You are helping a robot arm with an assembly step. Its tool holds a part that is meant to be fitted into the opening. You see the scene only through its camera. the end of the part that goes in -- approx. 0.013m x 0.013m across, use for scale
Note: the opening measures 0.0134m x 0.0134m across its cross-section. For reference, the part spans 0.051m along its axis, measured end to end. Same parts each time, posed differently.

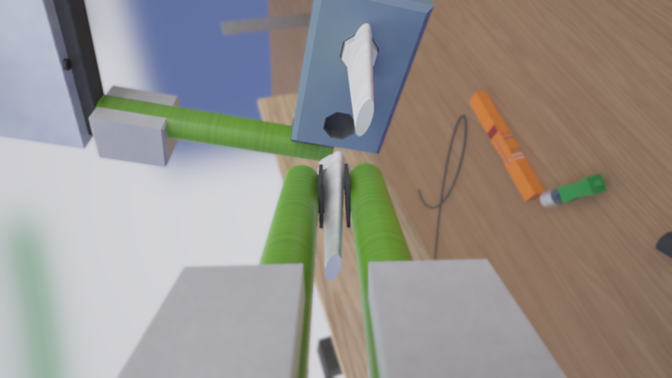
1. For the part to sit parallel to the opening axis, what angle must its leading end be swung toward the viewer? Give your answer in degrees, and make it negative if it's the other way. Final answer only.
0
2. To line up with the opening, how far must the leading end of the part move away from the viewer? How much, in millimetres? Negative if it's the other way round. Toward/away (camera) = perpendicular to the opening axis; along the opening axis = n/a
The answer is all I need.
0
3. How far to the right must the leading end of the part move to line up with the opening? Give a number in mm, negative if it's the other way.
2
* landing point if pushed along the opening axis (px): [334, 125]

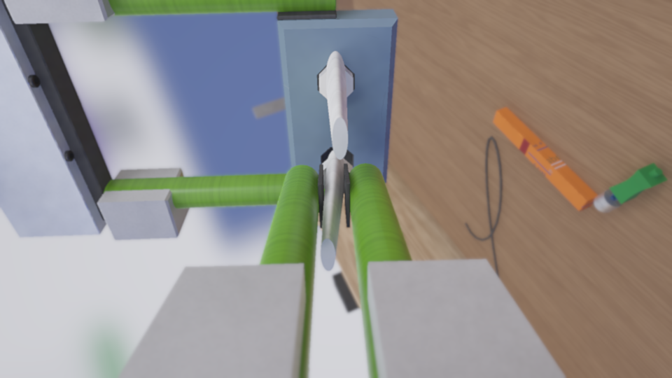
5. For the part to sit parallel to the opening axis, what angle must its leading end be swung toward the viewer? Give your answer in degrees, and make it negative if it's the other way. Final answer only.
0
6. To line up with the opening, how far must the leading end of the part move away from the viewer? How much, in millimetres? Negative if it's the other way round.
4
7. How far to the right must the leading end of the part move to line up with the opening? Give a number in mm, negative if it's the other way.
0
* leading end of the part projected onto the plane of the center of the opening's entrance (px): [336, 153]

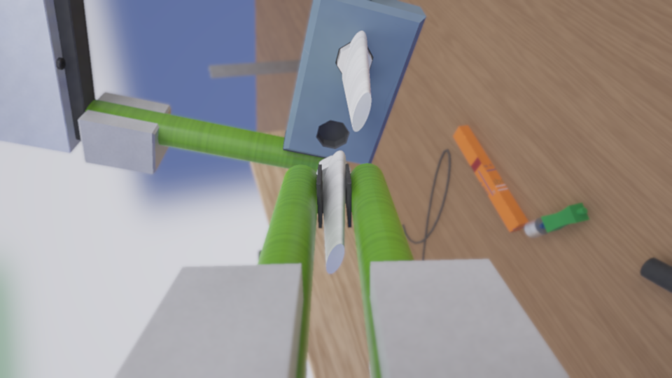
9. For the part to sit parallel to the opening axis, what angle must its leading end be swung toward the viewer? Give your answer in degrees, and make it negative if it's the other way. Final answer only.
0
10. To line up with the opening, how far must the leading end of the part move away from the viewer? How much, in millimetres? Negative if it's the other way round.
0
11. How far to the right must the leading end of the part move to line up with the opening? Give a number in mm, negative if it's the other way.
0
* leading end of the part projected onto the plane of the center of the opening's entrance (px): [332, 134]

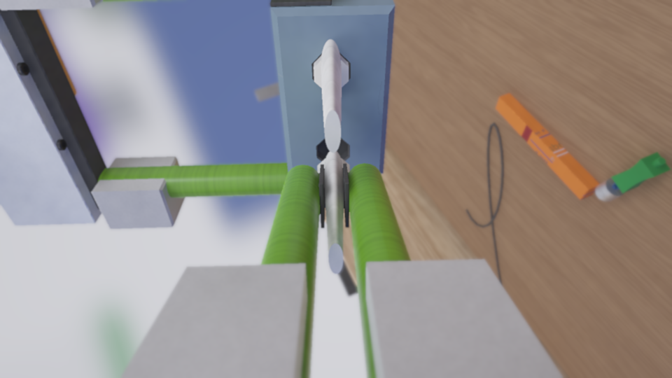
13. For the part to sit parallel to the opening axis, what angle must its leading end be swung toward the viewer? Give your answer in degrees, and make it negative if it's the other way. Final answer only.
0
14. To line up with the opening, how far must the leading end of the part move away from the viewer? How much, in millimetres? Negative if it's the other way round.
0
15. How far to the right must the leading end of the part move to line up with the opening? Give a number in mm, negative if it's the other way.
0
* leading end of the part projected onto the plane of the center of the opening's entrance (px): [333, 151]

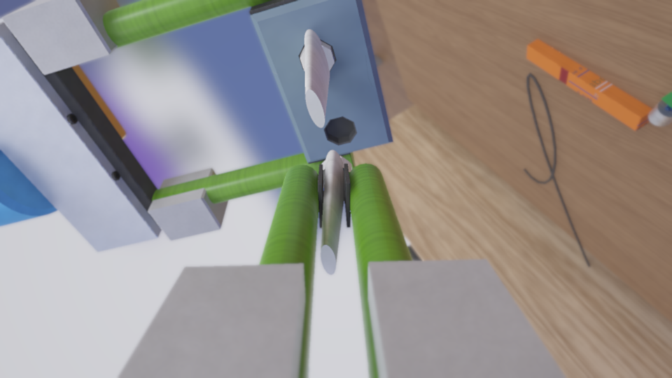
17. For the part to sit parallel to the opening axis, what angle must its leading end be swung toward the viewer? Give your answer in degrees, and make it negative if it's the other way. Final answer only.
-1
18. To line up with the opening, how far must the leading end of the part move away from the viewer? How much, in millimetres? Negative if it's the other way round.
0
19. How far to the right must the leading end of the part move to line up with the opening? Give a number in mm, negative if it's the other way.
2
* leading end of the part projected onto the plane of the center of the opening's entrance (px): [335, 130]

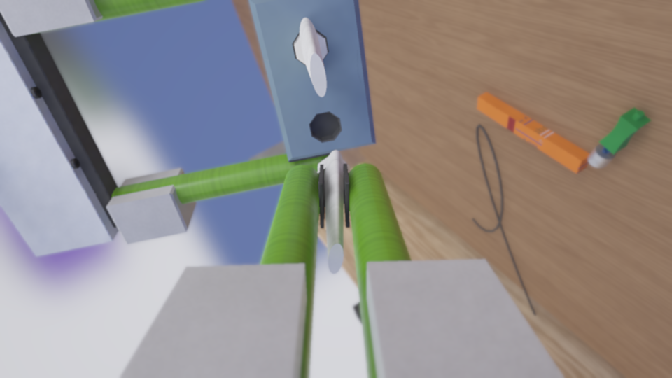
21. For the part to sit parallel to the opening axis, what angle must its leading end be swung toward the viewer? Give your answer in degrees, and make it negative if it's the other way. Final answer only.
-7
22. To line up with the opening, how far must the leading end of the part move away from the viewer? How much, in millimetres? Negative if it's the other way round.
-6
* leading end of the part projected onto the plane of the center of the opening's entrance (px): [327, 139]

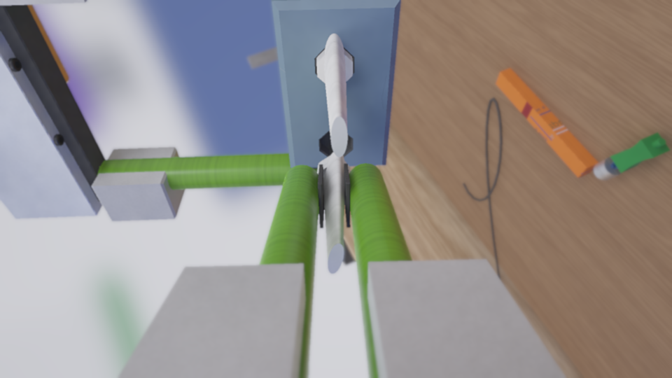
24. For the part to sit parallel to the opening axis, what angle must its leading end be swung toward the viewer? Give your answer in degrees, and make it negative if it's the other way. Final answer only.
5
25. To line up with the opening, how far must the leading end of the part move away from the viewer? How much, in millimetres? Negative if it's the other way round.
-3
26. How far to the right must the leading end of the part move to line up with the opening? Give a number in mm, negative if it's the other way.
2
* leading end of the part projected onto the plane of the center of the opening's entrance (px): [332, 149]

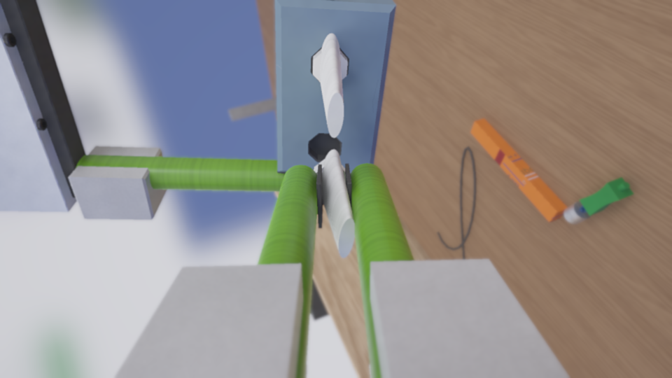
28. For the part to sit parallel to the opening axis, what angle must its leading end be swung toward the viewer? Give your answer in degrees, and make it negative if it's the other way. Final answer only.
8
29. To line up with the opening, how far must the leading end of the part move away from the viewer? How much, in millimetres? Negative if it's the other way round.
-4
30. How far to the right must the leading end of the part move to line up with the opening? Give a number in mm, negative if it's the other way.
-1
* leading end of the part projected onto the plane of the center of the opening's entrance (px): [327, 155]
